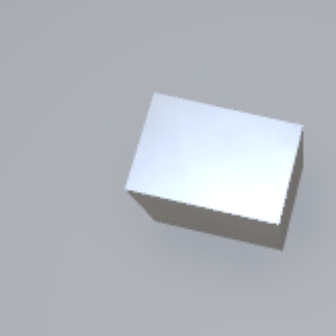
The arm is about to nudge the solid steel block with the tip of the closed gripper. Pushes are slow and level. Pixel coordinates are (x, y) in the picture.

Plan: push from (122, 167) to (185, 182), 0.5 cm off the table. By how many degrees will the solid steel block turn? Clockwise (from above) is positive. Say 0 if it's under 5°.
0
